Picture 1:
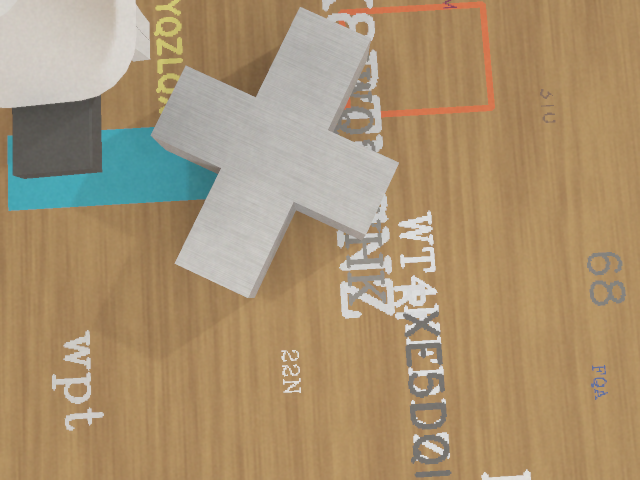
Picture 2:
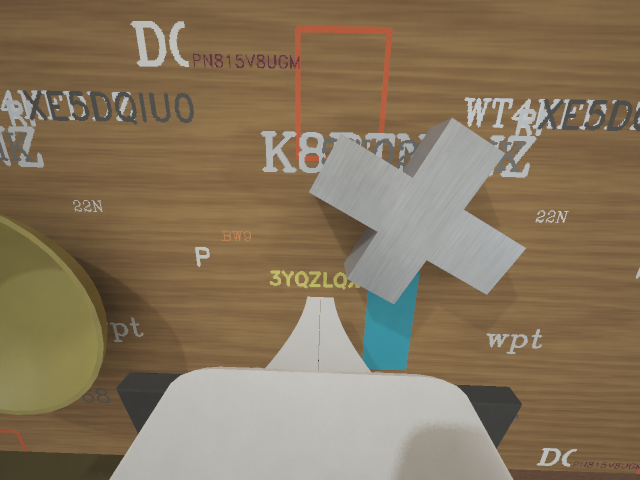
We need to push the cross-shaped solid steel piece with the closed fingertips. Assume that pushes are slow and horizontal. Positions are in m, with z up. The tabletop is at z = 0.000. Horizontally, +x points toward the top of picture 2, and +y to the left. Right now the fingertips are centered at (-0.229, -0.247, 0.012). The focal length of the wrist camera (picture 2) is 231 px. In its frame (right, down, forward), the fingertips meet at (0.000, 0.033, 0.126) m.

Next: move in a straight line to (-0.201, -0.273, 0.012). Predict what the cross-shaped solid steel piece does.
It slides along with almost no turn.
